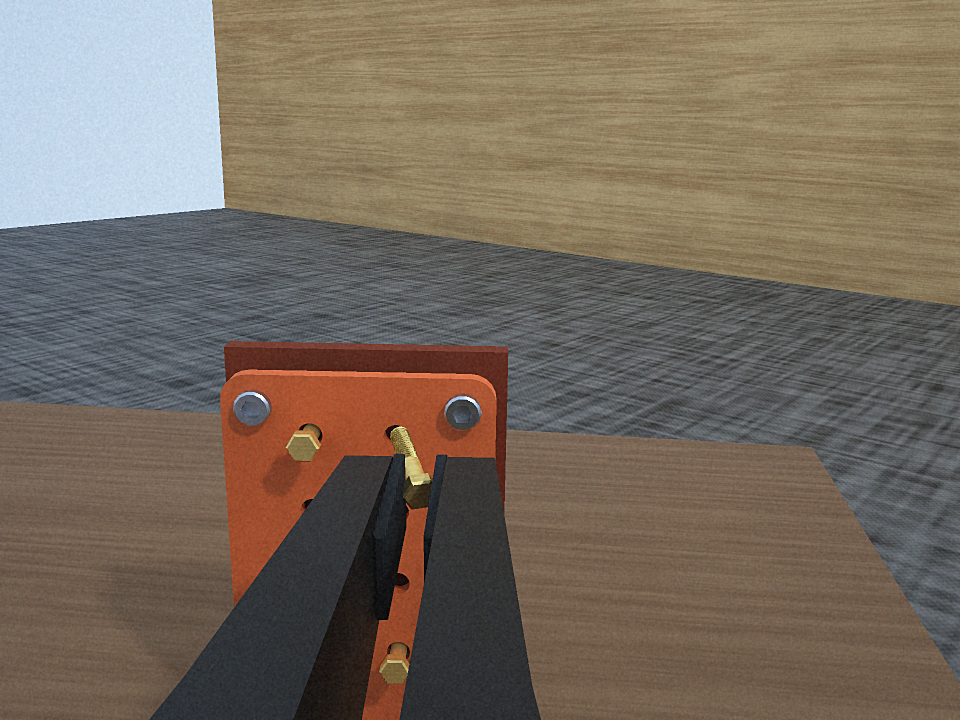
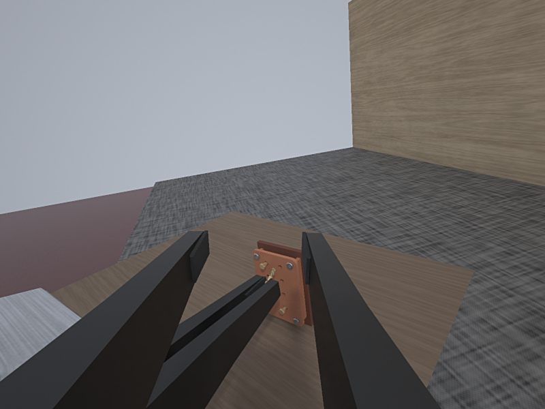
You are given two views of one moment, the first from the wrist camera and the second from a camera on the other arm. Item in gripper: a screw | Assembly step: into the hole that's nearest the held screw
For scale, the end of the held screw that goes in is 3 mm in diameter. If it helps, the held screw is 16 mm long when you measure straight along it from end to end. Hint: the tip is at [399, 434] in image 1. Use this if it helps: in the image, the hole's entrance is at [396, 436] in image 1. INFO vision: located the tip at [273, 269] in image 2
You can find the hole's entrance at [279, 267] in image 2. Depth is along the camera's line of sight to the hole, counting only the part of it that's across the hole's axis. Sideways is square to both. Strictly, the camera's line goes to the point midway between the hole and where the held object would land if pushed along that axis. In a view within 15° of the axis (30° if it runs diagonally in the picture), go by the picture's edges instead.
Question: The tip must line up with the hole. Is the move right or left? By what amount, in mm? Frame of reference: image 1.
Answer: left, 0.4 mm

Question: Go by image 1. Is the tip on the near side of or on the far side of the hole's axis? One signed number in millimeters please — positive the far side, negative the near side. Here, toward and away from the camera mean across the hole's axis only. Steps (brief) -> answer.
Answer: Image 1: tip at [399, 434], hole at [396, 436]
Image 2: tip at [273, 269], hole at [279, 267]
Let g be the gap along the axis, d the offset away from image 1's camera, and s the offset to the right in image 1
s ≈ 0.4 mm
In image 1 it looks -0.5 mm out along the axis: 0.37 g + 0.93 d = -0.5
In image 2 it looks 5.0 mm out along the axis: 0.75 g + 0.57 d - 0.32 s = 5.0
Solving: g = 10.4 mm, d = -4.7 mm
Answer: -4.7

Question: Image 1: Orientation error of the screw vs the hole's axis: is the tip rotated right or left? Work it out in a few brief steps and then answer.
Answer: Tip at [399, 434]
10 mm back along its center line: [412, 471]
If it were straight, that would be at [391, 458]
The difference has a component of 23.5 px right
At about 6.96 px/mm, that's 23.5 / 6.96 = 3.4 mm
Its rear end leans asin(3.4 / 10) = 20° that way, so its tip points left
Answer: left

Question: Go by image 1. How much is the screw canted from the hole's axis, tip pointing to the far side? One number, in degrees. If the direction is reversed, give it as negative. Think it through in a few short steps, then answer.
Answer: Tip at [399, 434]
10 mm back along its center line: [412, 471]
If it were straight, that would be at [391, 458]
The difference has a component of 7.9 px to the far side
At about 6.45 px/mm, that's 7.9 / 6.45 = 1.2 mm
Its rear end leans asin(1.2 / 10) = 7° that way, so its tip points to the near side
Answer: -7

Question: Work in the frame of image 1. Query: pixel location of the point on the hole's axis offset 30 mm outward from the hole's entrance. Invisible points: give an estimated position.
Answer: [371, 516]

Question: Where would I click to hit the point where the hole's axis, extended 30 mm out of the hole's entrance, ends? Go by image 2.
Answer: [257, 287]

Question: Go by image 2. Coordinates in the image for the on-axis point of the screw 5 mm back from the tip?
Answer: [271, 274]

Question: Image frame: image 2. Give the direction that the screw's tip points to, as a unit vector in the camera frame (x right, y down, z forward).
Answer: [0.29, -0.54, 0.79]

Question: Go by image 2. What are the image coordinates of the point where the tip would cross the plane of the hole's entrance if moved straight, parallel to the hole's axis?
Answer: [281, 263]

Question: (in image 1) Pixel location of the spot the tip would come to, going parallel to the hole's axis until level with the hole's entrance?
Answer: [405, 412]

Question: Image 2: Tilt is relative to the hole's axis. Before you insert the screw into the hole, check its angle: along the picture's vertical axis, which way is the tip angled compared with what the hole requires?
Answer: Up

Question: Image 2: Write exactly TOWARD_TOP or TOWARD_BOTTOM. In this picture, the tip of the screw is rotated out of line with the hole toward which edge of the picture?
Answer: TOWARD_TOP
